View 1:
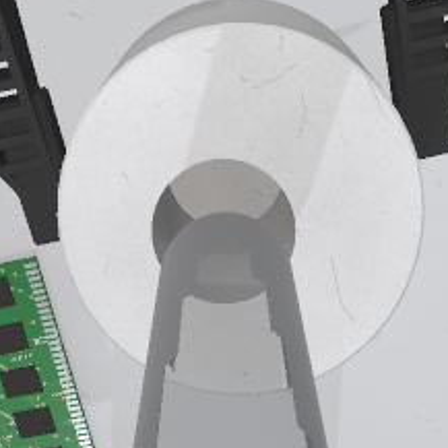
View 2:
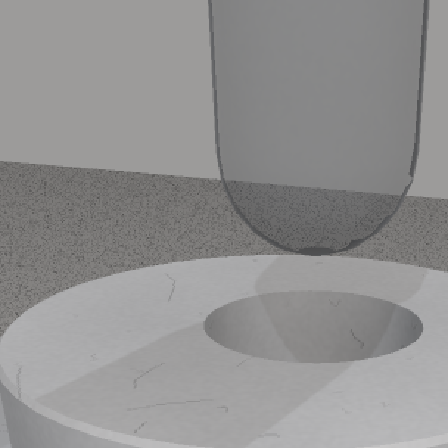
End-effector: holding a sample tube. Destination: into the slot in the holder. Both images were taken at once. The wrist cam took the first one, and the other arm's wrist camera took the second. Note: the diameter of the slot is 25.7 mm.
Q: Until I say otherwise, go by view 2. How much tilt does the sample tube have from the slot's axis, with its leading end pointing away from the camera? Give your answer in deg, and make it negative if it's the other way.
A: 0
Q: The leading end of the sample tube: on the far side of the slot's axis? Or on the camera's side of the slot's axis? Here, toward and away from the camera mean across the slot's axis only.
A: Far side
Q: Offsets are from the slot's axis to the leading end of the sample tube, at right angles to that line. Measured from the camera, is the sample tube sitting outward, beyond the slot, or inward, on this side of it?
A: Outward
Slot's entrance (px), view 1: (223, 233)
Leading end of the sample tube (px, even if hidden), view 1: (225, 262)
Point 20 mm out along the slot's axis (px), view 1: (222, 265)
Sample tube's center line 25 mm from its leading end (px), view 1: (226, 307)
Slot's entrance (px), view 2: (313, 322)
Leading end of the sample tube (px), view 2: (316, 251)
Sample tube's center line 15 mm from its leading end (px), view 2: (317, 106)
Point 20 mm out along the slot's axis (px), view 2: (316, 134)
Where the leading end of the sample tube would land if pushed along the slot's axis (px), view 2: (314, 314)
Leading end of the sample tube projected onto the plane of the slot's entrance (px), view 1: (226, 251)
